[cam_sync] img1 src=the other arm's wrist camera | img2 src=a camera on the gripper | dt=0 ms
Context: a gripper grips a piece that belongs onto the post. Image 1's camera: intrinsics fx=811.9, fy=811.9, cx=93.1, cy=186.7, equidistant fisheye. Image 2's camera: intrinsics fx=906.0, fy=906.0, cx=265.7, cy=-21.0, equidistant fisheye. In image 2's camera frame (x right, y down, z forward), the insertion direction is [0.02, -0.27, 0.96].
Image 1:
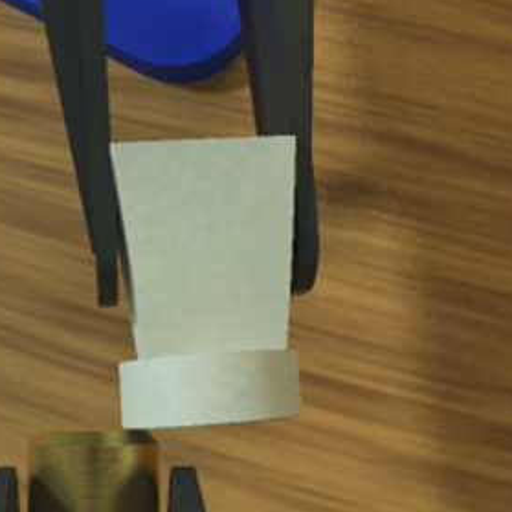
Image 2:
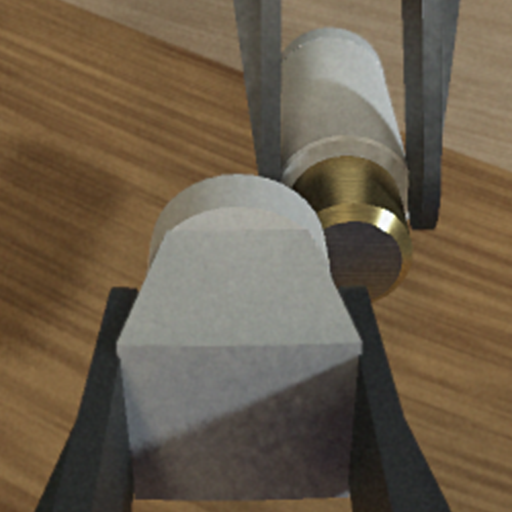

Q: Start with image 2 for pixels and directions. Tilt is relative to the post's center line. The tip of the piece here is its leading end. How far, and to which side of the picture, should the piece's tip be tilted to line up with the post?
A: 3° to the right
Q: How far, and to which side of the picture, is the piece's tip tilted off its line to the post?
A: 3° to the left
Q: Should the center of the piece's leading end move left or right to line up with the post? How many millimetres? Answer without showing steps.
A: Right, 17.3 mm
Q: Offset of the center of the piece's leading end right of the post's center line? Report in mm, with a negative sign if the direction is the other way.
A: -17.3
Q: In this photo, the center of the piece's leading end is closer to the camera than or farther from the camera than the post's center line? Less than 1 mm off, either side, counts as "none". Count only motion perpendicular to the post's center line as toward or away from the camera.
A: Closer
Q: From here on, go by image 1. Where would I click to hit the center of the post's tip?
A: [93, 429]
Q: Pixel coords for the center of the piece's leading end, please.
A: [212, 423]
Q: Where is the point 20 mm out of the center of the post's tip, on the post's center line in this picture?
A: [93, 298]
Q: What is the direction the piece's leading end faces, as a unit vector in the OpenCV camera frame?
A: [0.05, 0.96, -0.27]
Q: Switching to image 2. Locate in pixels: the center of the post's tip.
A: [351, 264]
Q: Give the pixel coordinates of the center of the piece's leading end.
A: [238, 249]
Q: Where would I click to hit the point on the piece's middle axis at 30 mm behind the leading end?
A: [239, 377]
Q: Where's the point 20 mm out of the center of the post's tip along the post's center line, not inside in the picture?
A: [361, 344]
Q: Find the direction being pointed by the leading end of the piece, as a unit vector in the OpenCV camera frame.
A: [-0.03, -0.28, 0.96]
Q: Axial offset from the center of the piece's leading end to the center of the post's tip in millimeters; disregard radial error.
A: 0.8 mm
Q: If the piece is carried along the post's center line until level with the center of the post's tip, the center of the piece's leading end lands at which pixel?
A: [238, 246]
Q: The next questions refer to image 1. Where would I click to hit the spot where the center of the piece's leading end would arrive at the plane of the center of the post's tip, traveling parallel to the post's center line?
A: [212, 428]
